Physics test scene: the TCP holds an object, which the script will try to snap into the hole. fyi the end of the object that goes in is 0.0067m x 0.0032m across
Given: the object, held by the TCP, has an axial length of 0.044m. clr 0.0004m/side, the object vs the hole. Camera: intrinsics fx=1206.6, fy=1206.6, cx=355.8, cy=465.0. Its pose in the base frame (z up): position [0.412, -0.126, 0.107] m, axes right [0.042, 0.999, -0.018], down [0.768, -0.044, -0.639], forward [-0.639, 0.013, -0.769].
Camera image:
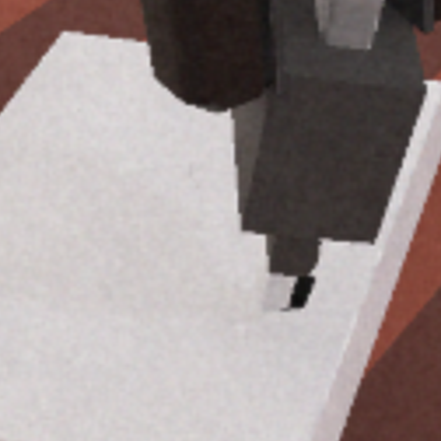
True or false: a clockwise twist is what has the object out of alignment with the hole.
False

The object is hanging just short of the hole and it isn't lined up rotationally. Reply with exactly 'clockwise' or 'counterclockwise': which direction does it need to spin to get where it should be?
clockwise

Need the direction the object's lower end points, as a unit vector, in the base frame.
[-0.09, -0.24, -0.97]

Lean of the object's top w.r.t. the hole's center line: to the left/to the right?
Right

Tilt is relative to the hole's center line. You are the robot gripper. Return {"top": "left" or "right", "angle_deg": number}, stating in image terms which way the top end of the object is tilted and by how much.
{"top": "right", "angle_deg": 14}

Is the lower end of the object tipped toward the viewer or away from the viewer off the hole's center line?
Away

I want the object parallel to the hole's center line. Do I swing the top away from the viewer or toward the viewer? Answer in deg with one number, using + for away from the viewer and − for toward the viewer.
6

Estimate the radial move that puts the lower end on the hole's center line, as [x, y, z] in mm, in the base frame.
[-3.5, 2.1, 0.0]

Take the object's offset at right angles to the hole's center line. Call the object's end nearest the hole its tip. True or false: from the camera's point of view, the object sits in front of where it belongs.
True

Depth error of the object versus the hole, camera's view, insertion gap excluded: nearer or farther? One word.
nearer

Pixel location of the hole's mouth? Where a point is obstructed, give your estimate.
[293, 290]

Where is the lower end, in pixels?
[271, 292]

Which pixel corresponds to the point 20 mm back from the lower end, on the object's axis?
[309, 142]

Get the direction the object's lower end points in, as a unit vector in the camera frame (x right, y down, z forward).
[-0.23, 0.56, 0.79]

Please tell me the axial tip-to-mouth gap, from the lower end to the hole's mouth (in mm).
3

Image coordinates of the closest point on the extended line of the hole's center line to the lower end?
[291, 268]

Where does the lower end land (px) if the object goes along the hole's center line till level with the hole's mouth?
[273, 313]

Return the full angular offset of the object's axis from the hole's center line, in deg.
15
